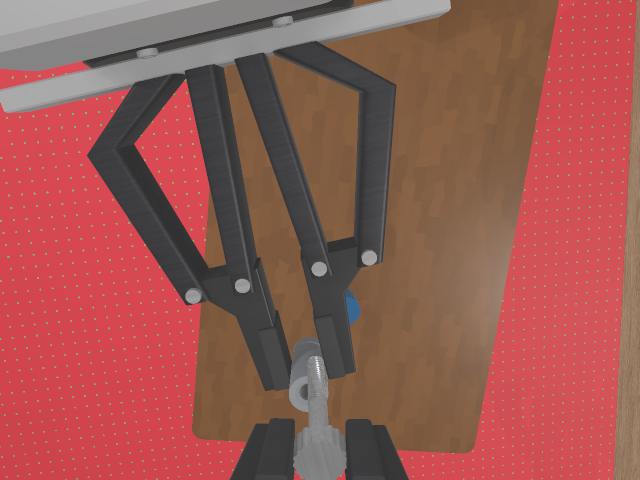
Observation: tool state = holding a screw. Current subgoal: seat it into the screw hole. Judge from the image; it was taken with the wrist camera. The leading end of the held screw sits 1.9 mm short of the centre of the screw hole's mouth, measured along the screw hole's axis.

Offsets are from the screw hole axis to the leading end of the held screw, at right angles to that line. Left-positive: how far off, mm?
-2.0 mm
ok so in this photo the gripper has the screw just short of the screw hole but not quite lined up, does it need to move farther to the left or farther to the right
farther to the left
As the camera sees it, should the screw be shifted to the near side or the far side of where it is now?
the far side
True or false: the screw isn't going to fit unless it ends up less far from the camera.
False
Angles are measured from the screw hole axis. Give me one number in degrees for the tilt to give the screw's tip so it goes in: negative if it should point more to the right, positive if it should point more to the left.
-2°
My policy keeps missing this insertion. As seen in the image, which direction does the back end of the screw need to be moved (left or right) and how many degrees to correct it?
Left, 2 degrees
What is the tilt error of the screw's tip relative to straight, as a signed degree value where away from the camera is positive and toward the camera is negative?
-8°
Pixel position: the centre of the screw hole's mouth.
[308, 394]
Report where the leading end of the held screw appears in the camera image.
[315, 362]
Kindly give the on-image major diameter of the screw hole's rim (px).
18 px
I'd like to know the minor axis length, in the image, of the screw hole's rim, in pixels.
17 px
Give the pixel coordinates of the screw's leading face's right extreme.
[323, 362]
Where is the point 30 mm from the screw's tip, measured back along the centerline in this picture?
[319, 443]
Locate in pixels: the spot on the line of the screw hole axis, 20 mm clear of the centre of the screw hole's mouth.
[307, 438]
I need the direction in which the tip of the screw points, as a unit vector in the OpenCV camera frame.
[-0.04, -0.32, 0.95]
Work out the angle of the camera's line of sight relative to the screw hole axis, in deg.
32°
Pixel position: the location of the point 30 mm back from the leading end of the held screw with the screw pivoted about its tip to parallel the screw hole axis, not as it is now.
[316, 428]
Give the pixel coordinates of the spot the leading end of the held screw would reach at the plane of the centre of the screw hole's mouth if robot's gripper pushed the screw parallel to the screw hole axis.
[315, 359]
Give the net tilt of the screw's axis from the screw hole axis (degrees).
8°
